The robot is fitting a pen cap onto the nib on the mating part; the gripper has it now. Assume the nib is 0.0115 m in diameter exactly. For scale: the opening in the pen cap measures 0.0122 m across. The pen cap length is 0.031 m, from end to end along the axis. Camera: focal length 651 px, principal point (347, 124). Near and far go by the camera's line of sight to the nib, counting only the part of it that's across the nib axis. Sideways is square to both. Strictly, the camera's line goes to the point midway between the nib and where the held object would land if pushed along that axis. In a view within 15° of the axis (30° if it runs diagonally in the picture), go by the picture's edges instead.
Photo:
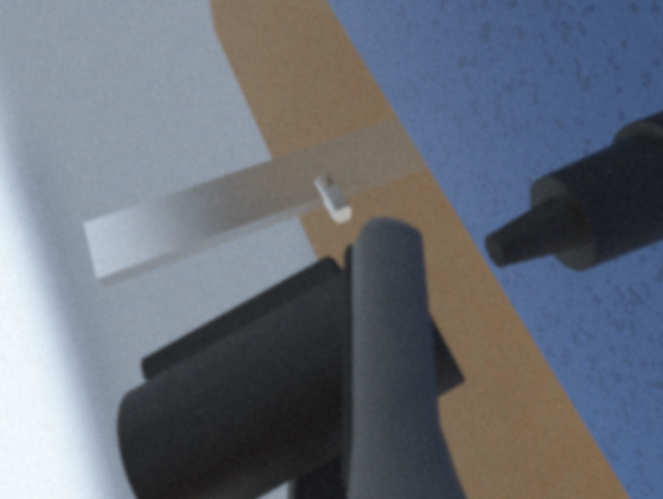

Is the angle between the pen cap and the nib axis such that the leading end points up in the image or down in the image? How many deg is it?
up, 6°
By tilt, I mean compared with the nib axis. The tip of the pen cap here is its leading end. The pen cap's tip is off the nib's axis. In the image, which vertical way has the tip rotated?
Up
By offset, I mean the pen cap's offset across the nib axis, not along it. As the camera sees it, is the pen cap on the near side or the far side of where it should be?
the far side
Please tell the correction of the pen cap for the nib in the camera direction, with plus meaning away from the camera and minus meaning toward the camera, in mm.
-5 mm
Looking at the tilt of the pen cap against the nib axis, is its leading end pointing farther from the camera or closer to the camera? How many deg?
closer, 17°
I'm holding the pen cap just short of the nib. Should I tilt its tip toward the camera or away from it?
Away from the camera.
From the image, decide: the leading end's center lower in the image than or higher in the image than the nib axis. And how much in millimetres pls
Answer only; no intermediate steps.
lower, 3 mm
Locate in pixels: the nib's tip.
(493, 251)
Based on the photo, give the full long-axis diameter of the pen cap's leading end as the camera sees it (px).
156 px
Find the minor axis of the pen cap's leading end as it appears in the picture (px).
2 px
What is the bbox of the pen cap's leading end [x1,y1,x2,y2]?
[391, 244, 466, 381]
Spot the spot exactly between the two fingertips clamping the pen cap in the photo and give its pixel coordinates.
(347, 305)
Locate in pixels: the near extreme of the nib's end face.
(500, 248)
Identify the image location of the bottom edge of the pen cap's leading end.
(466, 380)
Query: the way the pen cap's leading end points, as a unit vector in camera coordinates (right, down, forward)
[0.87, -0.48, 0.02]
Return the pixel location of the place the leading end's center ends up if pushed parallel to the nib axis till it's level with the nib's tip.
(486, 284)
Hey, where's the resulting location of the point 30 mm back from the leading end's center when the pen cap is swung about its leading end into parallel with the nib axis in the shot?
(136, 437)
